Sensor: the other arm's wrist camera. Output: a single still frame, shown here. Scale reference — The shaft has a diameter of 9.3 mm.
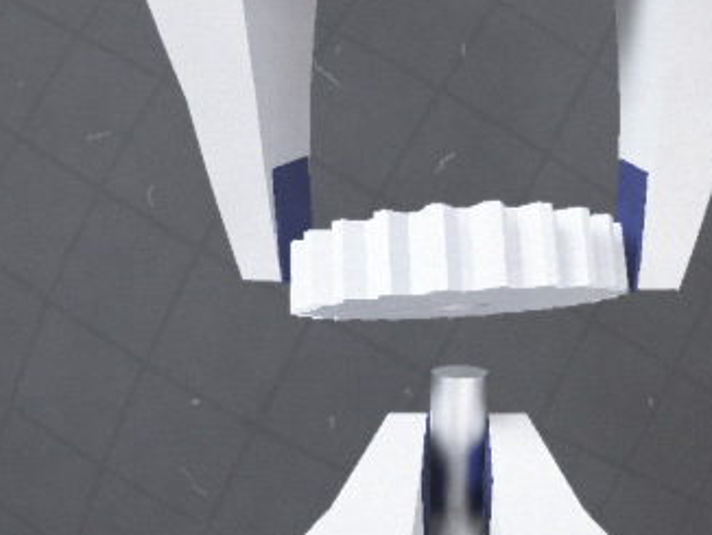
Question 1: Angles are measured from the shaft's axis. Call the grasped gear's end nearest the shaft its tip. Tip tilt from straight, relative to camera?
11° toward the camera.
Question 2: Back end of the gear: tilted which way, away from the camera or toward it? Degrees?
Away from the camera, 11°
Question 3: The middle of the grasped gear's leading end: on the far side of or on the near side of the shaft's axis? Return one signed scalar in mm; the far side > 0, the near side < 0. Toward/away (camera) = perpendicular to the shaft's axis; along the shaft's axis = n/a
0.1
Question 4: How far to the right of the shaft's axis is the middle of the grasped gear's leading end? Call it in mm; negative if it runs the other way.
-0.1
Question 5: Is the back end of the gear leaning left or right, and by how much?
Left, 5°
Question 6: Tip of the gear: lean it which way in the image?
Left
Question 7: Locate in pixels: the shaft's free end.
(459, 371)
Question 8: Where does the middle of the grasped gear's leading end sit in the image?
(460, 307)
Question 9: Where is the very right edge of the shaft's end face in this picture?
(487, 372)
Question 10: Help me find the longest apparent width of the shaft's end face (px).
56 px
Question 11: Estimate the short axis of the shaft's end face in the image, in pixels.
13 px
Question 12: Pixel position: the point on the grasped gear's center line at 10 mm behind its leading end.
(456, 246)
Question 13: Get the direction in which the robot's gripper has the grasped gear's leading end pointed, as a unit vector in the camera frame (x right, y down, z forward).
[0.06, 0.99, -0.13]
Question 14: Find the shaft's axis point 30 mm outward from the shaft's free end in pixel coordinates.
(462, 187)
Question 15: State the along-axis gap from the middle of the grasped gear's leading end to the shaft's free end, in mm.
10.7 mm
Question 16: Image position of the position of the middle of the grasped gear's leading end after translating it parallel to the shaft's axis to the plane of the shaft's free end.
(459, 371)
